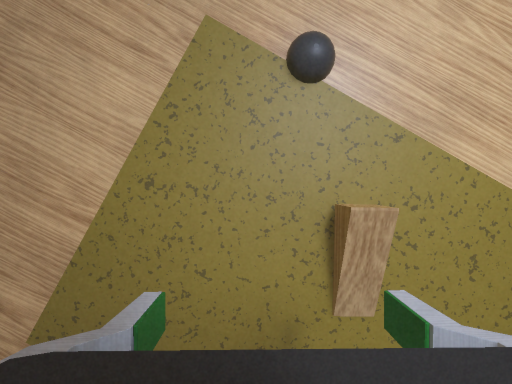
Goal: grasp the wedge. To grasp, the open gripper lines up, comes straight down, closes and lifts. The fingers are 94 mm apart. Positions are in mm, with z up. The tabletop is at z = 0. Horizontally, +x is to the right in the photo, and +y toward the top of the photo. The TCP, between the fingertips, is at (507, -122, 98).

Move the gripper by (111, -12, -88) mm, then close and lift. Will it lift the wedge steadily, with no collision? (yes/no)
no
